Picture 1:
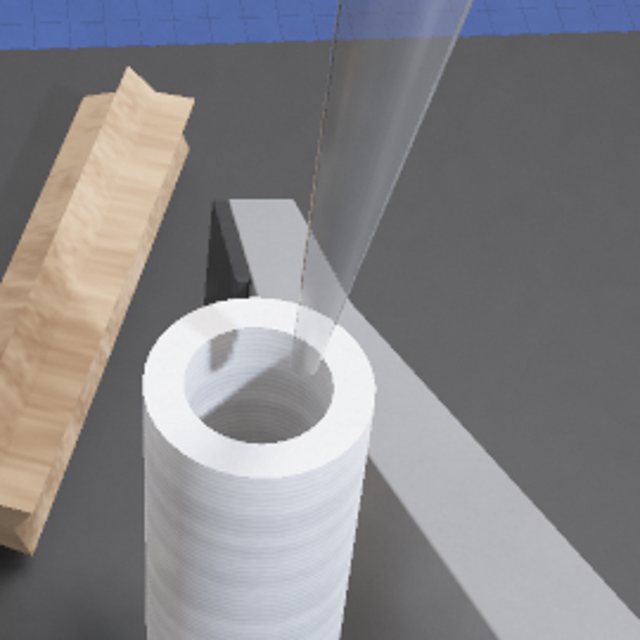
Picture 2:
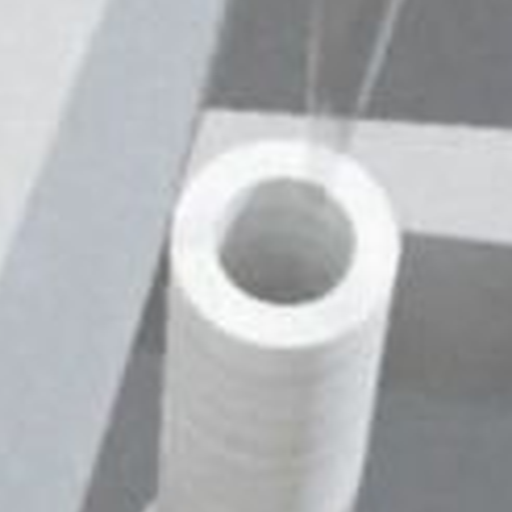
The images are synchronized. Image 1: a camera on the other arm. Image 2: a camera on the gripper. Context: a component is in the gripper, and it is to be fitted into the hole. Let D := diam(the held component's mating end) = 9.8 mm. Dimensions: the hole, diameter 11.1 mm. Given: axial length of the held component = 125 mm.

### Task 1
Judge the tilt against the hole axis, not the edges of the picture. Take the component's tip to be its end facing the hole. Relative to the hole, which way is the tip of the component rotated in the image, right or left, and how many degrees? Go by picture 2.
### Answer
Left, 2 degrees

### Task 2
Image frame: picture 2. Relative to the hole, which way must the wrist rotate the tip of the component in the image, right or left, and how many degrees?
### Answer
Right, 2 degrees

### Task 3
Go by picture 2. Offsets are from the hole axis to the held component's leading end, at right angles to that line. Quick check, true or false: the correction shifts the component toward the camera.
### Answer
True

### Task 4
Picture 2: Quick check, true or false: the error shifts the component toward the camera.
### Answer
False

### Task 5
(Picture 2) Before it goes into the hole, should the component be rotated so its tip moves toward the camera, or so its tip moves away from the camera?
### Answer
It should be rotated so its tip moves away from the camera.
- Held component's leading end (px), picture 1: [303, 365]
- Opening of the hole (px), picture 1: [258, 383]
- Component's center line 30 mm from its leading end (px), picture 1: [390, 44]
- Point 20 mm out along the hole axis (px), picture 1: [270, 194]
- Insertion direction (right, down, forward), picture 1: [0.07, 0.67, 0.74]
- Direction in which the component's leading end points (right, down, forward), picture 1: [-0.04, 0.67, 0.74]
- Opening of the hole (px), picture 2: [284, 240]
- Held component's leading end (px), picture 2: [317, 196]
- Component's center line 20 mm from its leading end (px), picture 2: [347, 38]
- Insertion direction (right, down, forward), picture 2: [-0.06, 0.64, 0.77]
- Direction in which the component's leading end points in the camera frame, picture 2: [-0.11, 0.71, 0.70]
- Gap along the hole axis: 3 mm
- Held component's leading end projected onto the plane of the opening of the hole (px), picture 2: [315, 215]
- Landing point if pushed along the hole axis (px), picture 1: [301, 391]
